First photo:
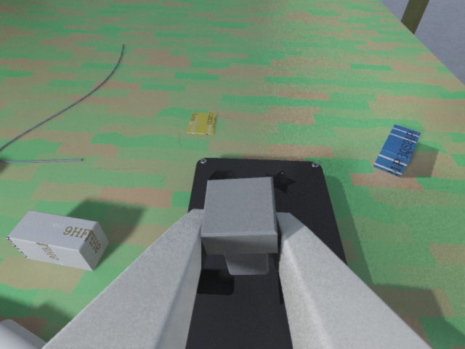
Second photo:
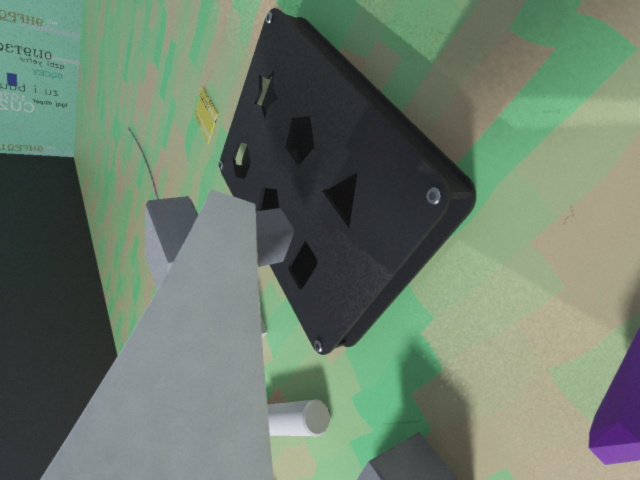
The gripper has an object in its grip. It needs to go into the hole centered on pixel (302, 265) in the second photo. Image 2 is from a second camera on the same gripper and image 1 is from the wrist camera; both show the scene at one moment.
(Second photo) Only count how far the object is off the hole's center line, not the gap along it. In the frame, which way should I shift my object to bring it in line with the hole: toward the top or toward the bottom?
bottom
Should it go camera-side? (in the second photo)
No.
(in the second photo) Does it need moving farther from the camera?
Yes.
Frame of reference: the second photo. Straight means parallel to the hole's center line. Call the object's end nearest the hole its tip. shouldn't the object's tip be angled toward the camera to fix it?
no
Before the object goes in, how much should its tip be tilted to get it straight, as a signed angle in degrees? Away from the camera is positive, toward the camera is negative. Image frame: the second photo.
+5°
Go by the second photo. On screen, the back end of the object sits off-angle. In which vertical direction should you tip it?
Up
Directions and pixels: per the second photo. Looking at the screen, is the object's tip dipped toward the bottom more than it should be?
No
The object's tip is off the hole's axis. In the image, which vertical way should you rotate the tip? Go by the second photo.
Down
